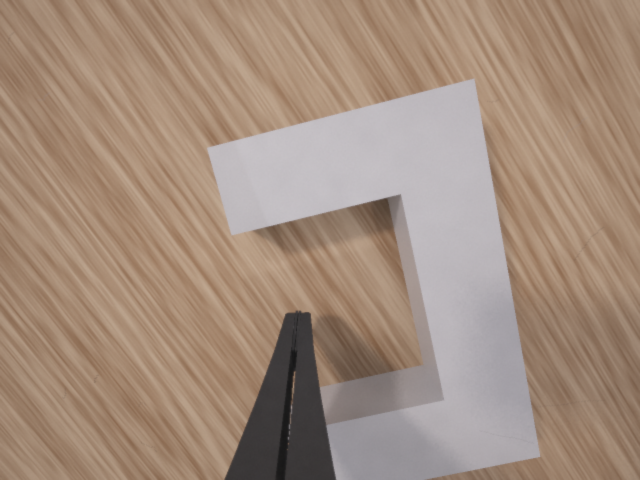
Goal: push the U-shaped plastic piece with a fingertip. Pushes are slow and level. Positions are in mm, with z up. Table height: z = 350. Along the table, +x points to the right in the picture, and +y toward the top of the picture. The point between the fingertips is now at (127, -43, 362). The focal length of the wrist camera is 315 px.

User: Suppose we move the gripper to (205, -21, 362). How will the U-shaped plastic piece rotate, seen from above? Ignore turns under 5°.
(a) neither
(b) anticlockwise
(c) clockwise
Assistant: a

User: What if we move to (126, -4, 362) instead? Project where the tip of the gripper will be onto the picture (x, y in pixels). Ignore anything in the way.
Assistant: (294, 205)

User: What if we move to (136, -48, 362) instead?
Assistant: (325, 334)

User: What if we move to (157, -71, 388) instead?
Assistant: (400, 456)

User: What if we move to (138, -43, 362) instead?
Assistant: (329, 321)

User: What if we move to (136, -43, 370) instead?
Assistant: (325, 330)
